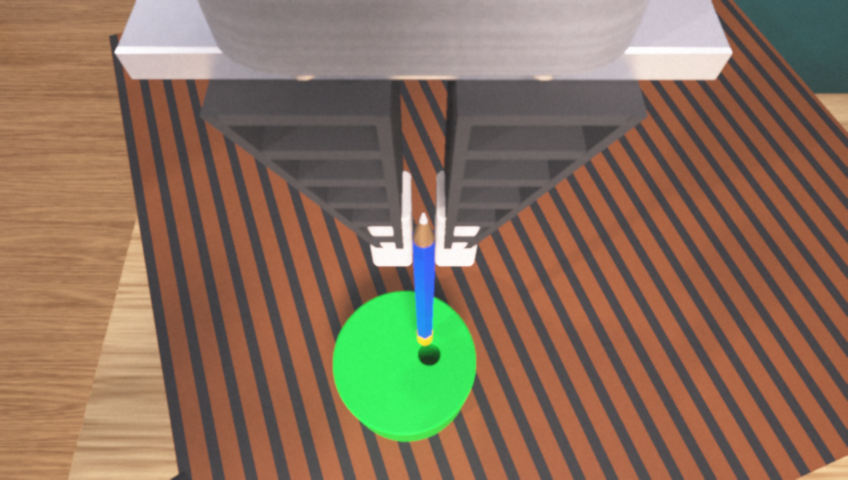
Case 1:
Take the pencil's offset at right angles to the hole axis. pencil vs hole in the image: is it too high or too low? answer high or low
high
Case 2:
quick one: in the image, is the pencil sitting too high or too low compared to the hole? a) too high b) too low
a
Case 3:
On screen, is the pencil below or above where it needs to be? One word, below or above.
above
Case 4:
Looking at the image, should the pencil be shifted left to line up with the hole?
No
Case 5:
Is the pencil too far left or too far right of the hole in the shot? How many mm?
Left, 2.1 mm
